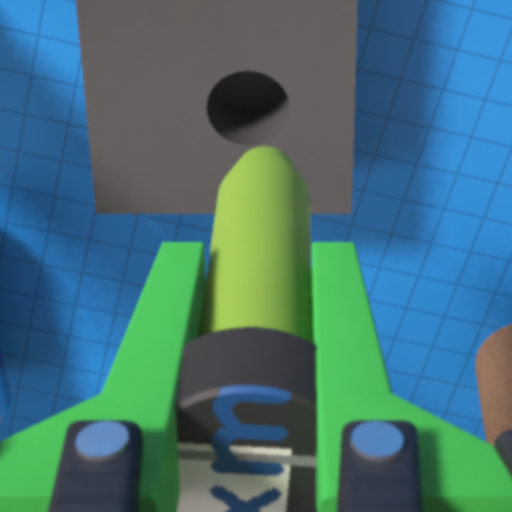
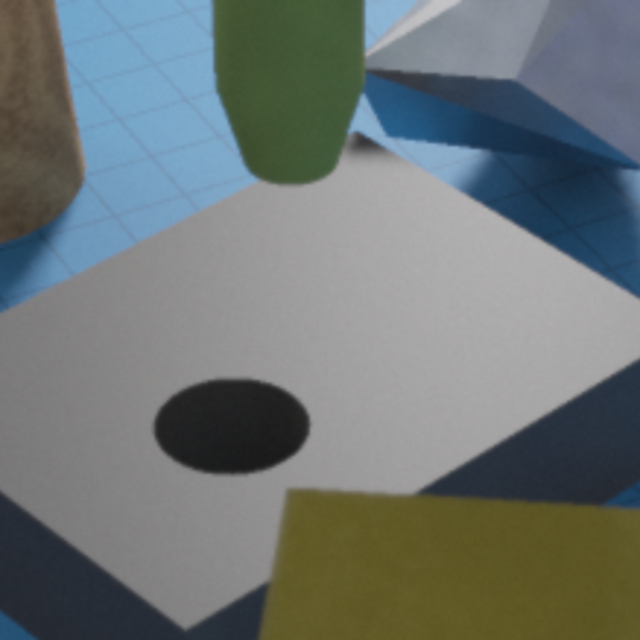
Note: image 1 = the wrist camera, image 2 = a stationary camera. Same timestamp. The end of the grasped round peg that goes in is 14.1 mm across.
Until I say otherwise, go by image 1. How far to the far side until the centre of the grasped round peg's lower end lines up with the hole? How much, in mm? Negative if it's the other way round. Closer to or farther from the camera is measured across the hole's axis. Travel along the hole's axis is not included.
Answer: 5

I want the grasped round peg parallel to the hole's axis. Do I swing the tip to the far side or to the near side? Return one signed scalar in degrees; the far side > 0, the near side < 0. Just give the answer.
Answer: 0

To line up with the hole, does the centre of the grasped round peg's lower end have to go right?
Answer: no

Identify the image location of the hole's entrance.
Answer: (248, 108)

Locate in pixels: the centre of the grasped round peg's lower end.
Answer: (265, 171)

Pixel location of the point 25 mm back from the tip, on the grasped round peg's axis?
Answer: (260, 265)

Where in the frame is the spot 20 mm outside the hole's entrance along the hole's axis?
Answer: (242, 160)

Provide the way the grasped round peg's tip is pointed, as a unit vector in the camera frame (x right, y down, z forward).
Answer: [0.00, -0.39, 0.92]

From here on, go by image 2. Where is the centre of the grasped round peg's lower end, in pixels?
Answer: (291, 158)

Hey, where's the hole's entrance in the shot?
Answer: (232, 425)

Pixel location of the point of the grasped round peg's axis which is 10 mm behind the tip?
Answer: (289, 66)

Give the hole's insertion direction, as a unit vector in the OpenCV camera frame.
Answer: [-0.01, 0.69, 0.72]

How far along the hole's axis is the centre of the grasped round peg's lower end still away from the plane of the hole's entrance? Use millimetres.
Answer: 32 mm

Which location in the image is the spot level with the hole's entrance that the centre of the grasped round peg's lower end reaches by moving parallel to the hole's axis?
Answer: (296, 424)

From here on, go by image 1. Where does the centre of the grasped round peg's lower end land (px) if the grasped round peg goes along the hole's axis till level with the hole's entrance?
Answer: (270, 85)
